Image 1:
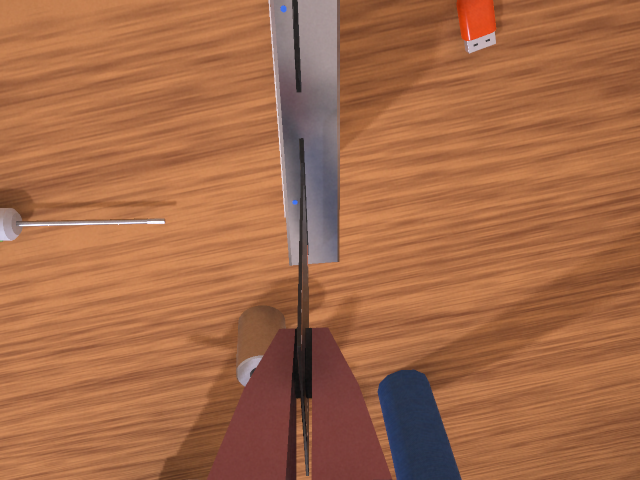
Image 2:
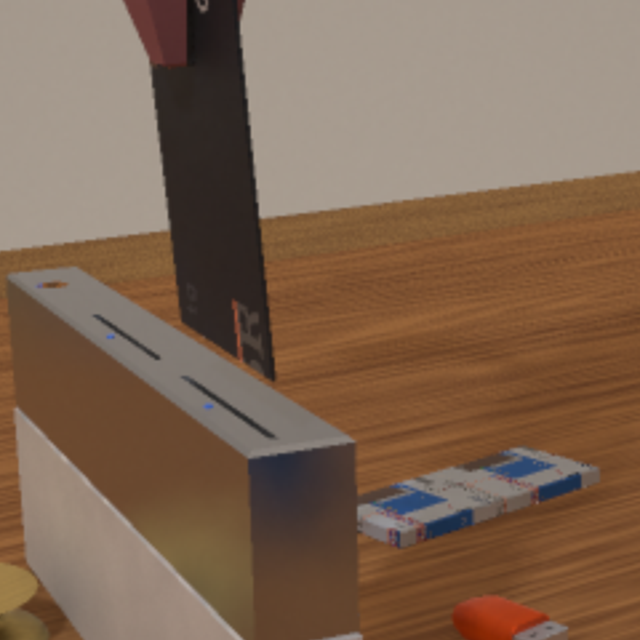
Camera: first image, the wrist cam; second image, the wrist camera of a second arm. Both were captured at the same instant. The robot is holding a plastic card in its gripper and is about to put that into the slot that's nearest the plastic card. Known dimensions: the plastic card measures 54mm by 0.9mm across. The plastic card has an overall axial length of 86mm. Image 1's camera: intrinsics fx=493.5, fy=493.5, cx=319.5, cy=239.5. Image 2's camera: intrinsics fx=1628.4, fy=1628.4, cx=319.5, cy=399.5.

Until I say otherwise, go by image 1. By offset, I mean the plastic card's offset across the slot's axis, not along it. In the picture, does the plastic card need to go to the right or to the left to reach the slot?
It needs to go to the right.
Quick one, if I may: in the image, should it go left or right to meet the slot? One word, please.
right
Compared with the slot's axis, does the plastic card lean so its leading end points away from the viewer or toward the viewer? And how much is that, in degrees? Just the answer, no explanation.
Toward, 1 degree
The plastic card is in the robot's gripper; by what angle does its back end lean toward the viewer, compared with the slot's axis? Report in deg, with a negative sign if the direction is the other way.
-1
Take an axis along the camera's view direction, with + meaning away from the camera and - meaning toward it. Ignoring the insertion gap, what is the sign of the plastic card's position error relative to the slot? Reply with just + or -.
+
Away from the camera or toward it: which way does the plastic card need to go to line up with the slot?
toward
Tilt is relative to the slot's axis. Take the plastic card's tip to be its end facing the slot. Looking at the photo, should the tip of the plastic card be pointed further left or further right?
It should be pointed further left.
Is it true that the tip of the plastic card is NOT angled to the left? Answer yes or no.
yes
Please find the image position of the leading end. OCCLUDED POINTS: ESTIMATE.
(305, 224)
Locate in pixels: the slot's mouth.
(304, 201)
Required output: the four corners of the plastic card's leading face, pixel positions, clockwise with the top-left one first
(301, 166), (303, 166), (308, 274), (306, 275)
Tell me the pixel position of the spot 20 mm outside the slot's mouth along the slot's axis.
(307, 228)
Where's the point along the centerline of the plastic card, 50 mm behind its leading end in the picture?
(304, 316)
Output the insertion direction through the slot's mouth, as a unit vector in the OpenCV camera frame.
[-0.10, -0.57, 0.81]
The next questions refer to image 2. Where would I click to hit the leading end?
(225, 350)
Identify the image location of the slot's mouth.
(225, 405)
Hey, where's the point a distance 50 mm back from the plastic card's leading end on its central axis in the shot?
(198, 108)
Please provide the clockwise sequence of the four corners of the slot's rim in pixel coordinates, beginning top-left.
(180, 376), (187, 375), (277, 437), (268, 438)
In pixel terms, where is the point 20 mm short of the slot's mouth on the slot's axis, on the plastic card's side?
(221, 312)
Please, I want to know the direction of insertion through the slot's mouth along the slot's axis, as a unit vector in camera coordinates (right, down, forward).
[0.03, 0.96, 0.27]
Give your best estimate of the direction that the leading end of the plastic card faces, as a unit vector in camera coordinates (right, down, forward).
[0.09, 0.95, 0.31]
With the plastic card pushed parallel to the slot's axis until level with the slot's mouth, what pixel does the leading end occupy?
(227, 409)
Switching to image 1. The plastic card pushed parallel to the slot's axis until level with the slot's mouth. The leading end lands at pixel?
(302, 208)
